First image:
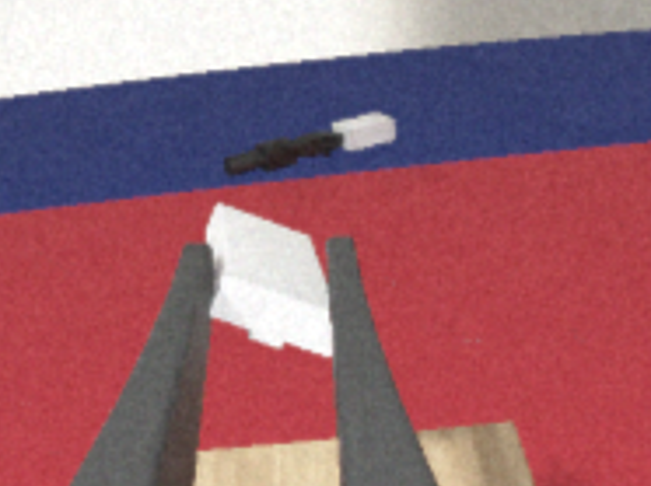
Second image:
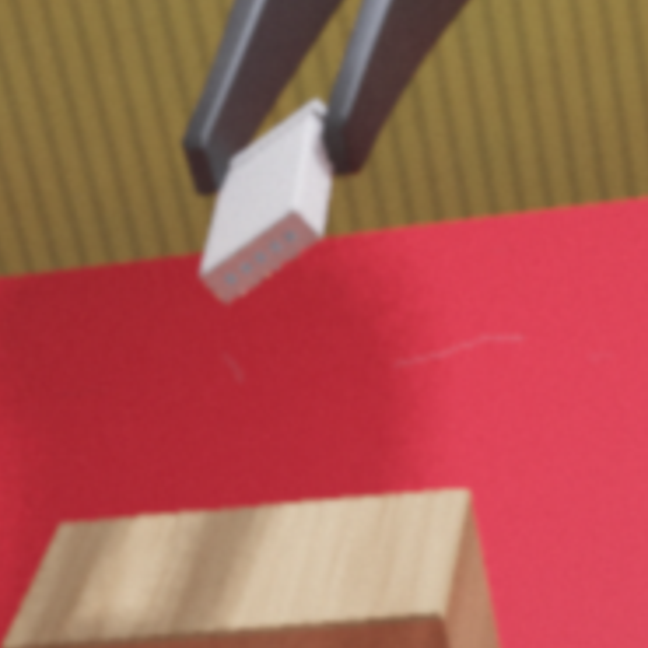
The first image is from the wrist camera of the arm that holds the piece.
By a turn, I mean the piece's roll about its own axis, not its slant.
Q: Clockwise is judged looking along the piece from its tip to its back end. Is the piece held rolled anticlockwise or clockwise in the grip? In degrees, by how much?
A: Anticlockwise, 26°
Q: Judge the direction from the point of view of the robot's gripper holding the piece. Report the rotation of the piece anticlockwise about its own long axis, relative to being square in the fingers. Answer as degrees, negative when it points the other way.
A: -26
